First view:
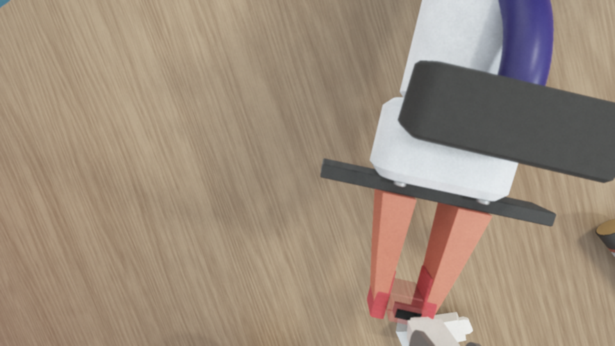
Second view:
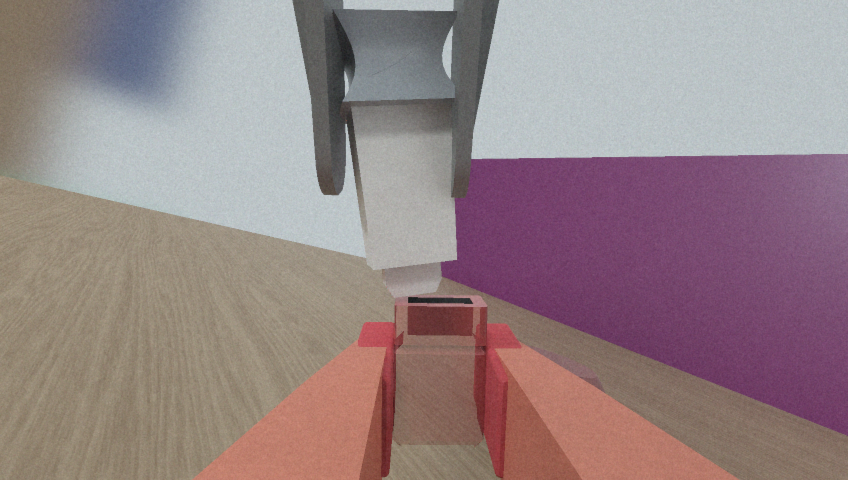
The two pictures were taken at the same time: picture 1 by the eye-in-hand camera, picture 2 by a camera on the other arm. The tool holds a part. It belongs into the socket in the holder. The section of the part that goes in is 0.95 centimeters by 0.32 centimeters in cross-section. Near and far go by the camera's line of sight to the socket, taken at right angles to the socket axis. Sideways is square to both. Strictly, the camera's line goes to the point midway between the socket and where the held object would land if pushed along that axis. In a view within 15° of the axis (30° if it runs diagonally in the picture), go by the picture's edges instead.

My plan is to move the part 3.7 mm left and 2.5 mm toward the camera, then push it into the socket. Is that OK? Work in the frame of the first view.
Not yet. Swing the part's tail end 5 degrees left and 4 degrees toward the camera, pivoting on its tip. Turn it 13 degrees clockwise, as seen from its tail end. Then make that move, and guide it straight in.

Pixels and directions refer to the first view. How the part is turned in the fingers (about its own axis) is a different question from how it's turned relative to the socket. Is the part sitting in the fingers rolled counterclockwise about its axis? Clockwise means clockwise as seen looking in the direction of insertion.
Yes

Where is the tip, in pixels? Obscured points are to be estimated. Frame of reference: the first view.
[419, 319]

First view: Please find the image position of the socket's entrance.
[408, 315]

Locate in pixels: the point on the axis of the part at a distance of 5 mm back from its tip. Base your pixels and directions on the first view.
[423, 327]

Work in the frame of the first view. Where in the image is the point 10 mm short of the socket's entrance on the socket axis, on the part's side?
[413, 331]

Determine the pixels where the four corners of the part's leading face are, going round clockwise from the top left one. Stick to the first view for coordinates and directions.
[410, 317], [427, 316], [427, 321], [410, 322]

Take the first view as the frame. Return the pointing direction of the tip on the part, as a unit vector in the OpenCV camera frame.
[-0.04, -0.23, 0.97]

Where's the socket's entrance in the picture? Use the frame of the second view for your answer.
[439, 300]

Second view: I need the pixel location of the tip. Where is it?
[413, 293]

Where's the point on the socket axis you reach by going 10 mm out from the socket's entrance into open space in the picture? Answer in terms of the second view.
[441, 241]

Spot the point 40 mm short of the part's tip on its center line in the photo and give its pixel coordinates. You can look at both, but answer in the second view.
[390, 51]

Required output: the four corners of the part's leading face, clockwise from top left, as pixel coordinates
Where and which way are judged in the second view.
[391, 295], [432, 289], [435, 291], [393, 297]

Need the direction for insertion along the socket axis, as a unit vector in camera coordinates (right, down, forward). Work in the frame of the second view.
[-0.02, 1.00, 0.08]

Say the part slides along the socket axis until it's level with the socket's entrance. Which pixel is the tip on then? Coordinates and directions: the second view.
[413, 299]

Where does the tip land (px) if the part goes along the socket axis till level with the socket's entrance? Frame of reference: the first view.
[418, 318]
